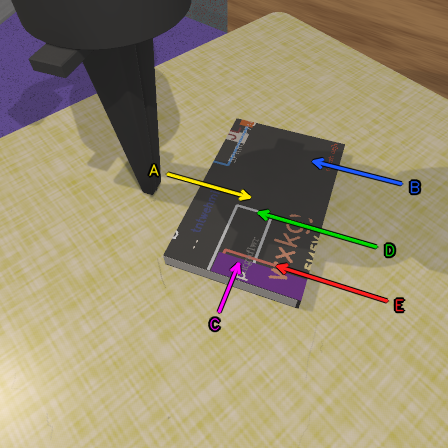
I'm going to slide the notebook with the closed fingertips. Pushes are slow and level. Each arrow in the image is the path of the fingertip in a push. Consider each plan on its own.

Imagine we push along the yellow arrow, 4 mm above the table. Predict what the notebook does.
It slides along with almost no turn.

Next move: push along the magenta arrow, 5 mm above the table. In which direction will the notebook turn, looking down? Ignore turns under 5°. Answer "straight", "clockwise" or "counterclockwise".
straight
